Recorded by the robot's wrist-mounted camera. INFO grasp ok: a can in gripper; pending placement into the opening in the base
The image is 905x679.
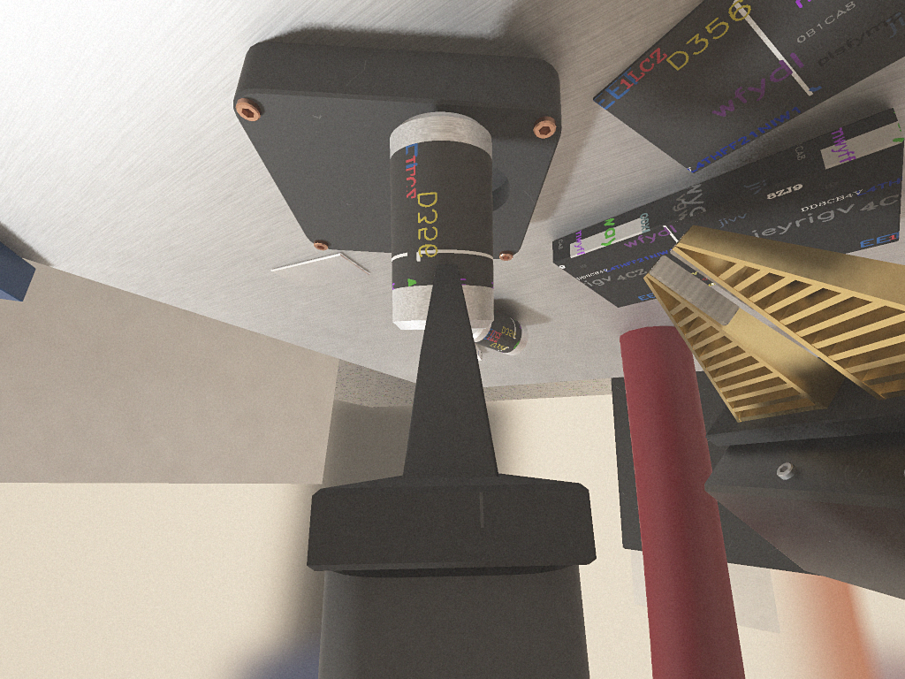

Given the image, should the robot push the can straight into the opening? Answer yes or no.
No. Tilt the can's tail end 4 degrees to the left and 19 degrees nearer to the camera, pivoting on its leading end. Shift the can 9 mm to the right and 34 mm further from the camera. Then push it straight in.
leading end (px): [440, 134]
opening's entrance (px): [467, 191]
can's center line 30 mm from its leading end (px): [442, 254]
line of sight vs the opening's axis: 52 degrees
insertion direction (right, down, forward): [0.05, -0.95, 0.30]
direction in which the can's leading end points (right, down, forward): [-0.01, -1.00, -0.02]
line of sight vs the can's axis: 64 degrees
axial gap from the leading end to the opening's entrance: 10 mm
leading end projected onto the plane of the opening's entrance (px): [442, 104]
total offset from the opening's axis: 35 mm
